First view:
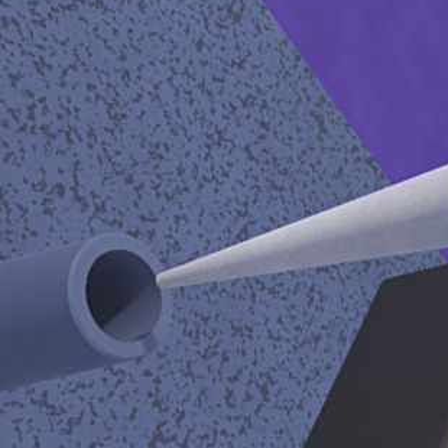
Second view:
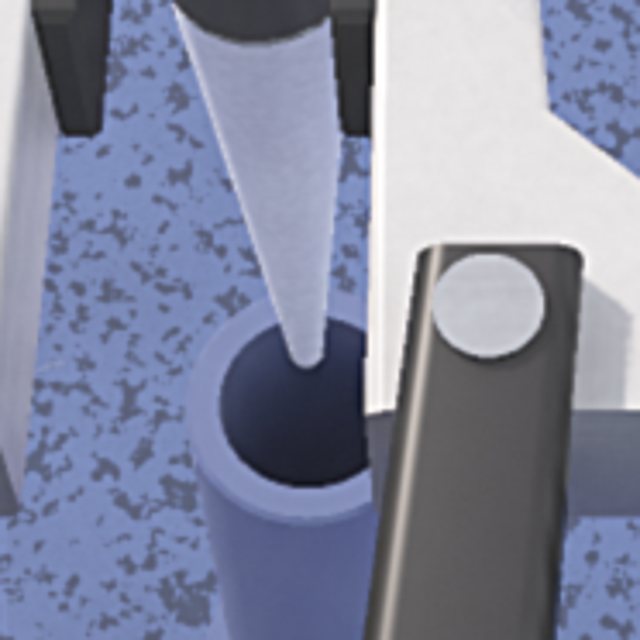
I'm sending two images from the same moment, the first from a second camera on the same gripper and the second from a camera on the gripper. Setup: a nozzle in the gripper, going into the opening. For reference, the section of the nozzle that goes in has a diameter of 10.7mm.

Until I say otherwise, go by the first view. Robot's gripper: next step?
It's lined up and straight, so push it straight in.
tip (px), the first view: [162, 281]
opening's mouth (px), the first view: [124, 295]
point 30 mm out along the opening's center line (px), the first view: [302, 250]
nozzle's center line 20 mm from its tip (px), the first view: [280, 250]
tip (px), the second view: [306, 352]
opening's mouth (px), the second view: [311, 401]
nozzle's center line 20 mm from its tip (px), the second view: [290, 217]
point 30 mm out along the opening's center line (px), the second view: [287, 202]
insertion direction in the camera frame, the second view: [0.00, 0.59, 0.81]
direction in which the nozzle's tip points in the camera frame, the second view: [0.00, 0.59, 0.81]
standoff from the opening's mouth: 0.6 cm
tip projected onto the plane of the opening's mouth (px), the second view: [311, 390]
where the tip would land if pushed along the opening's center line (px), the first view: [126, 290]

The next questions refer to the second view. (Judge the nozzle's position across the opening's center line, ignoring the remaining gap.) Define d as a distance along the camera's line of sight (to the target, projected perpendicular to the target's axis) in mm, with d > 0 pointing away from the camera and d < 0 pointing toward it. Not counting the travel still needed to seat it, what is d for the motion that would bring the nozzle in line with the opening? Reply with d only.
-1

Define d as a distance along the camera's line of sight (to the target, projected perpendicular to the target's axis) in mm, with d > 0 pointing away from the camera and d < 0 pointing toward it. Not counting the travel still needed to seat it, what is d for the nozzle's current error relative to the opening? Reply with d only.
1

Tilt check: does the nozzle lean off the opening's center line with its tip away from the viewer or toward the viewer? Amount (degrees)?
0°
